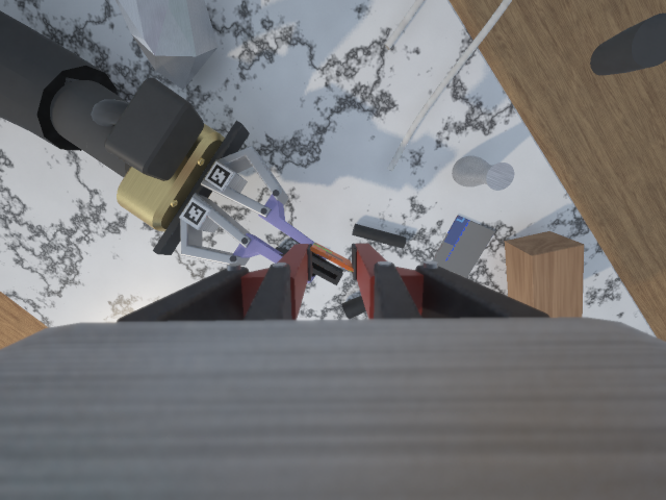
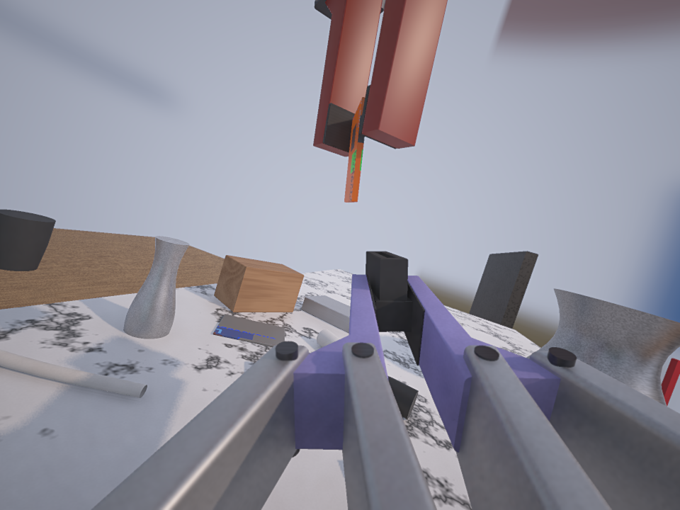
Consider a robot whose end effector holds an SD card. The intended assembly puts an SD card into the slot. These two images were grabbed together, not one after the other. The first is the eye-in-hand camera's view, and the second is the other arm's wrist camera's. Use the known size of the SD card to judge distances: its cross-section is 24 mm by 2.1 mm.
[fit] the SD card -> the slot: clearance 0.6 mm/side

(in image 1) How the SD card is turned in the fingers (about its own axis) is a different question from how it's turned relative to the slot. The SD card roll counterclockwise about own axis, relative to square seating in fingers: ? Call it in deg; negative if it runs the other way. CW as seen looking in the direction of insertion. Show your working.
Across its leading end, its midline runs from (314, 243) to (349, 262)
Square in the fingers, that would run from (312, 253) to (351, 252)
So it's rolled about 29° clockwise
Final answer: -29
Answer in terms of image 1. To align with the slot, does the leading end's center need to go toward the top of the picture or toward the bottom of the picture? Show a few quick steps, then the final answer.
Leading end at (331, 252), slot at (320, 268)
Gap along the axis ≈ 19.2 mm
Pushed straight in, it lands at (328, 250)
Its miss has a component of 18.0 px toward the top of the picture
Scale that way ≈ 1.49 px/mm
Offset = 18.0 / 1.49 = 12.1 mm
Final answer: down
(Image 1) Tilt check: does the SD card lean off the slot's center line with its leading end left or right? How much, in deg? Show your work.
Leading end at (331, 252)
30 mm back along its center line: (332, 259)
If it were straight, that would be at (338, 256)
The difference has a component of 6.6 px left
At about 1.98 px/mm, that's 6.6 / 1.98 = 3.3 mm
Its back end leans asin(3.3 / 30) = 6° that way, so its leading end points right
Final answer: right, 6 deg
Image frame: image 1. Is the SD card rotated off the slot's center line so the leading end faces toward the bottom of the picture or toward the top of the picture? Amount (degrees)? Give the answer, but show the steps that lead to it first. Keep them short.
Leading end at (331, 252)
30 mm back along its center line: (332, 259)
If it were straight, that would be at (338, 256)
The difference has a component of 2.1 px toward the bottom of the picture
At about 1.99 px/mm, that's 2.1 / 1.99 = 1.1 mm
Its back end leans asin(1.1 / 30) = 2° that way, so its leading end points toward the top of the picture
Final answer: up, 2 deg
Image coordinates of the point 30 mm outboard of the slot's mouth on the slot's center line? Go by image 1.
(324, 275)
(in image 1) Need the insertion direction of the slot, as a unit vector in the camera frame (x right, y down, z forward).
[-0.11, -0.07, 0.99]
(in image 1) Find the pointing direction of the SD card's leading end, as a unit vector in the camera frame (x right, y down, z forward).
[0.00, -0.11, 0.99]
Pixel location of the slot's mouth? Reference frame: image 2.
(384, 254)
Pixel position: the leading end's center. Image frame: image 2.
(350, 202)
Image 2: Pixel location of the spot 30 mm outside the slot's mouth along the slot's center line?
(386, 173)
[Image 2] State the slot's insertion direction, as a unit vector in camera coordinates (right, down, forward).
[-0.01, 1.00, 0.08]
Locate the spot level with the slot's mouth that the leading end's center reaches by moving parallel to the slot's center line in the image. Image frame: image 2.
(349, 254)
